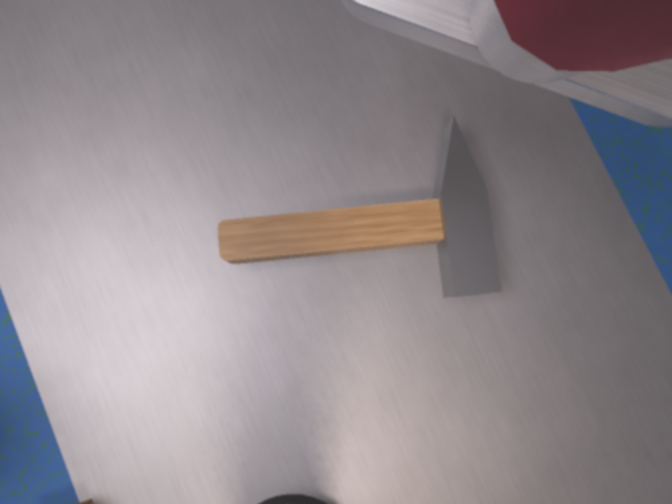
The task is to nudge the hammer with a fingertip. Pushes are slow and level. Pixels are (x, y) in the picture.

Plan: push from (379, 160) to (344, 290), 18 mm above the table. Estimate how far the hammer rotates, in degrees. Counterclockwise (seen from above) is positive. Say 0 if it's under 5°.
45

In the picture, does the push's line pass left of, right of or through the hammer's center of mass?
Left of it
